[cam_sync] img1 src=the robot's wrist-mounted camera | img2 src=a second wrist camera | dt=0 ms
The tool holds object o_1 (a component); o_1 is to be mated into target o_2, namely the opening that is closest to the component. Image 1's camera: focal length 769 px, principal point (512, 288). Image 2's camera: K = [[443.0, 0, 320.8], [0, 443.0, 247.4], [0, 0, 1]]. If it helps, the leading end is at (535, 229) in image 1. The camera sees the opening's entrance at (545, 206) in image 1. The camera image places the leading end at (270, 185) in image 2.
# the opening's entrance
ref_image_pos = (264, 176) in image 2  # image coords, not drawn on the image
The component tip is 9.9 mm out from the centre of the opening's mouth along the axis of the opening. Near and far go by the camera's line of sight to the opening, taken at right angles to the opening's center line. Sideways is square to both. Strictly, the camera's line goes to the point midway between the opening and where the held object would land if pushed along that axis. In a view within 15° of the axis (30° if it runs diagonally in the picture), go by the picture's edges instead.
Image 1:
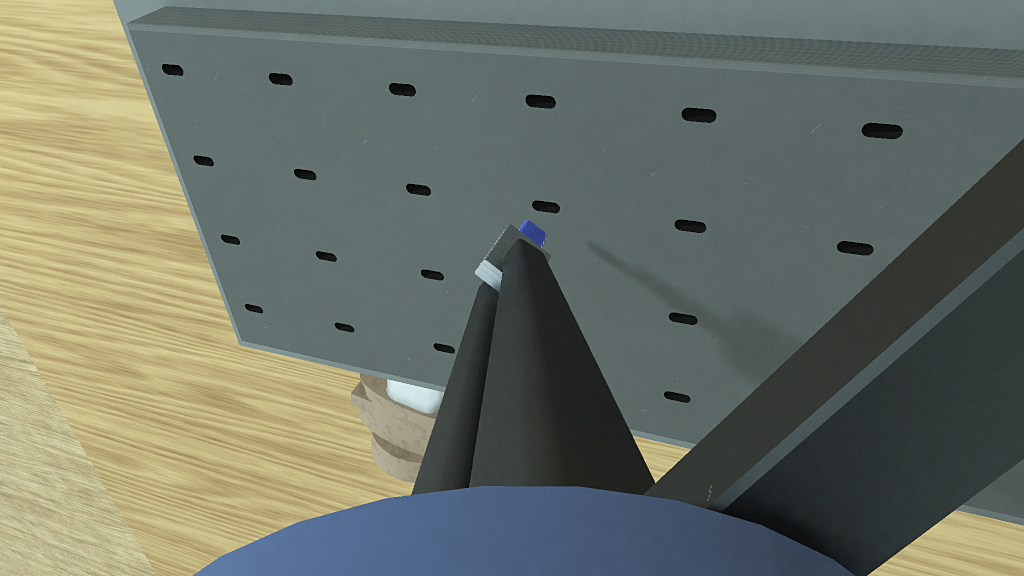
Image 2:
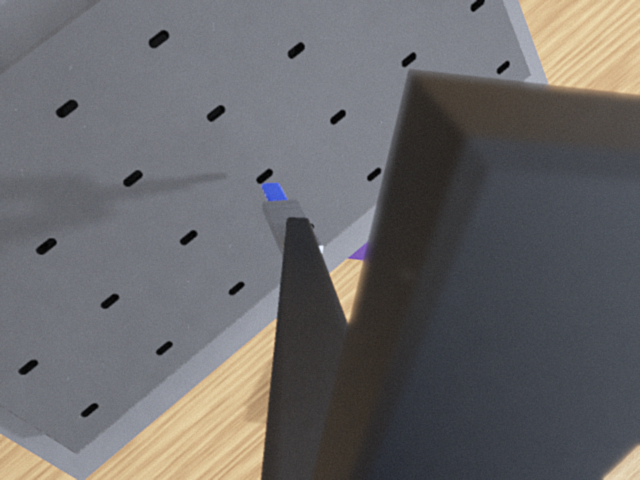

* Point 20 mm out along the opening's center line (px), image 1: (510, 259)
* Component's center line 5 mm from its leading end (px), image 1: (530, 237)
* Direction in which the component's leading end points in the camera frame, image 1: [0.18, -0.34, 0.92]
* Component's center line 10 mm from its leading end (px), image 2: (279, 203)
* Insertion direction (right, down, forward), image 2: [-0.34, -0.30, 0.89]
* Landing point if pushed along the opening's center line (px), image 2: (262, 180)
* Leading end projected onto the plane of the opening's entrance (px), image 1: (551, 205)

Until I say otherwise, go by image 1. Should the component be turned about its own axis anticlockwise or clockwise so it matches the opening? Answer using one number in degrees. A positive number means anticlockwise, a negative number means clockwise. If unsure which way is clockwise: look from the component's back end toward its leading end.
36

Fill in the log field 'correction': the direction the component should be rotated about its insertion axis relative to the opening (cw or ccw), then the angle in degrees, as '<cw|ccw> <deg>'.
ccw 36

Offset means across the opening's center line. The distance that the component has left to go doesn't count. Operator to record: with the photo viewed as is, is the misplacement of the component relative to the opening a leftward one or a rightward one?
Rightward

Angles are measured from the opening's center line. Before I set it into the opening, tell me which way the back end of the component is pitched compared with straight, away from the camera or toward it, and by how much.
Toward the camera by 20°

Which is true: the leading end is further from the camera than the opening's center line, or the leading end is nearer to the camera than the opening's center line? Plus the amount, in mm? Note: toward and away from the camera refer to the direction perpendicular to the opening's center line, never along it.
Nearer, 1 mm

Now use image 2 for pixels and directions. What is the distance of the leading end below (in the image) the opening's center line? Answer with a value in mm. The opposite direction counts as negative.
1

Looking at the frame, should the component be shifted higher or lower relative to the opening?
Higher
